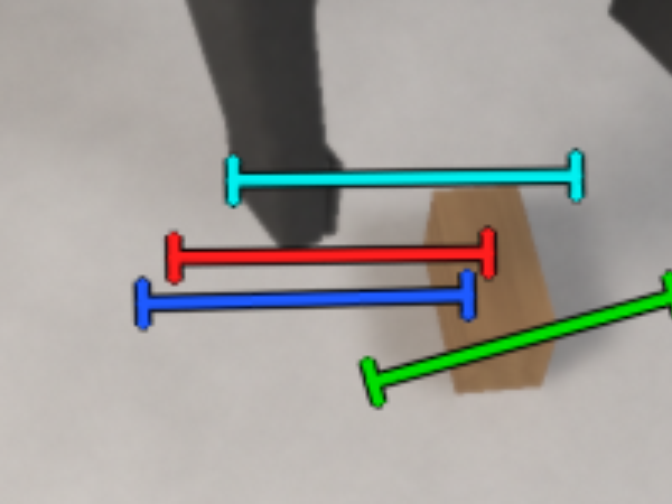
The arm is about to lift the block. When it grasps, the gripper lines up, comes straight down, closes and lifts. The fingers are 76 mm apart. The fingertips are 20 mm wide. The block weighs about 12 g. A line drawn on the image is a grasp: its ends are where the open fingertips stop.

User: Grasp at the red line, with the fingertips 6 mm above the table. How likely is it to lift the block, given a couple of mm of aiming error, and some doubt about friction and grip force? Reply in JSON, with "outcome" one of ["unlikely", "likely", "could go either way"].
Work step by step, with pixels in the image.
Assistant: Open fingertips: (174, 257) and (488, 253)
Way in: a finger hits the block at (495, 185).
Answer: {"outcome": "unlikely"}
